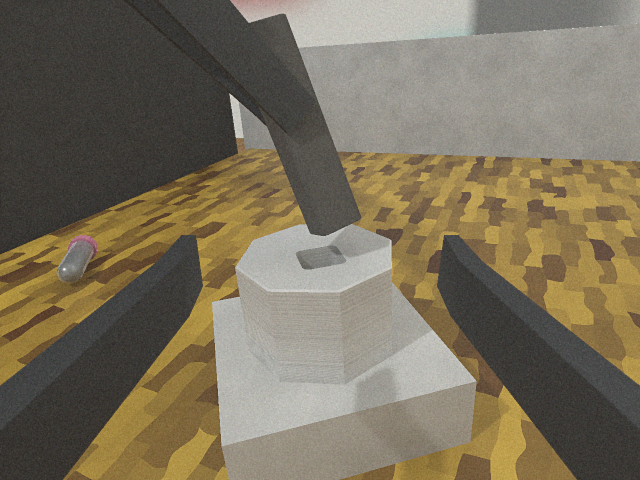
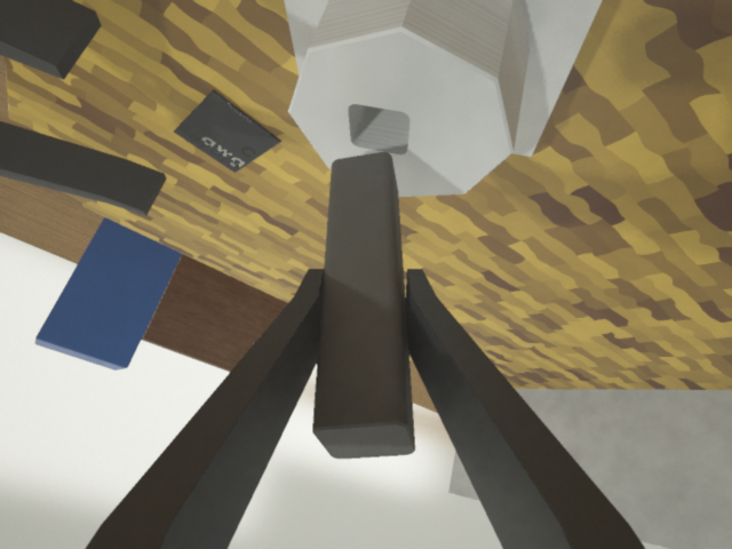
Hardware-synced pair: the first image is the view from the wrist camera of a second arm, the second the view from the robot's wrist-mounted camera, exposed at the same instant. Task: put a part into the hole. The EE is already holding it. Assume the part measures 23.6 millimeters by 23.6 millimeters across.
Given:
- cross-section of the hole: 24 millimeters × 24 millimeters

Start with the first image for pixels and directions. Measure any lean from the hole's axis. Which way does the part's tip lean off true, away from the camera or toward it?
Toward
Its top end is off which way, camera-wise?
Away from the camera.
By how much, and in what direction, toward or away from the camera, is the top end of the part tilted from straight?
11° away from the camera
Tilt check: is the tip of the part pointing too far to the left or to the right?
right
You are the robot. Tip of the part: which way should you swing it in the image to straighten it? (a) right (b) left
b
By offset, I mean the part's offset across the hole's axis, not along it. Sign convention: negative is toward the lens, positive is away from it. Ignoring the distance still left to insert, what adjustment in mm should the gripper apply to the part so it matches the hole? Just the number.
-1.1
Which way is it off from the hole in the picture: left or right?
Right
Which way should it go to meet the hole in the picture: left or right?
Left
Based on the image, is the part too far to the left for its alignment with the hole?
No
